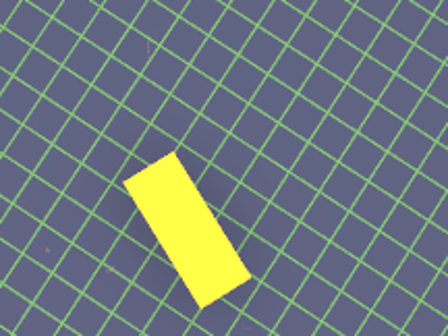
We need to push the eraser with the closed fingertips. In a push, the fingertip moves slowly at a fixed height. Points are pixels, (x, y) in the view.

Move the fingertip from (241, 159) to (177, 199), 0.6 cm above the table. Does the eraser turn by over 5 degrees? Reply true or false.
true
